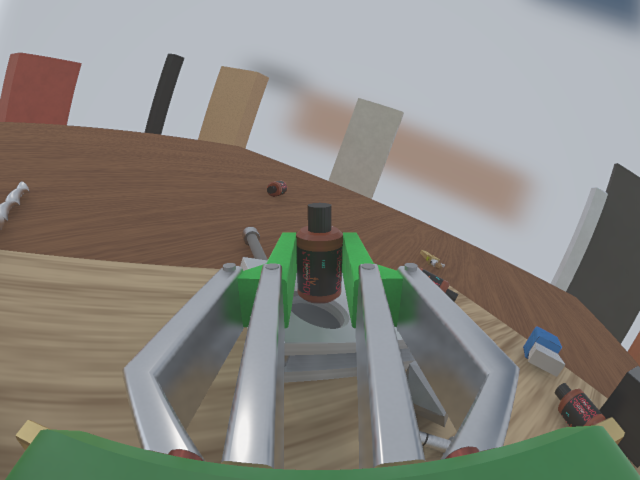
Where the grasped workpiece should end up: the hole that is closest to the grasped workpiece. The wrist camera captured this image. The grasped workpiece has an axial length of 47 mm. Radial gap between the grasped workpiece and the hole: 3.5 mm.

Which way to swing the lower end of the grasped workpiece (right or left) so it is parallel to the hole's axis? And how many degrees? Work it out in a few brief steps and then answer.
Lower end at (319, 295)
30 mm back along its center line: (319, 239)
If it were straight, that would be at (340, 242)
The difference has a component of 20.2 px left
At about 2.08 px/mm, that's 20.2 / 2.08 = 9.7 mm
Its tail end leans asin(9.7 / 30) = 19° that way, so its lower end points right
Answer: left, 19°
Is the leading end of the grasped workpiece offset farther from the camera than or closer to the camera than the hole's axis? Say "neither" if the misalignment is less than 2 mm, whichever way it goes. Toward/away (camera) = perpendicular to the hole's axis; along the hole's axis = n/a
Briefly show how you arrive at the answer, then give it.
Lower end at (319, 295), hole at (318, 308)
Gap along the axis ≈ 3.3 mm
Pushed straight in, it lands at (317, 300)
Its miss has a component of 7.1 px farther from the camera
Scale that way ≈ 0.91 px/mm
Offset = 7.1 / 0.91 = 7.8 mm
Answer: farther
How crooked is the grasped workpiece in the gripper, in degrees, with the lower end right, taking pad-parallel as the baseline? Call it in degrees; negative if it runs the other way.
0
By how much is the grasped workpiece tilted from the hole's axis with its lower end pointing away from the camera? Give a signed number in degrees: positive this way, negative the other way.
4
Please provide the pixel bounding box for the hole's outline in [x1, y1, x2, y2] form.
[289, 292, 345, 326]
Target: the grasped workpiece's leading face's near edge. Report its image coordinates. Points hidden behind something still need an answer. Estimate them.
(316, 303)
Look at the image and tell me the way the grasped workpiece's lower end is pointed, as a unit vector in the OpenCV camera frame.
[0.00, 0.95, 0.30]
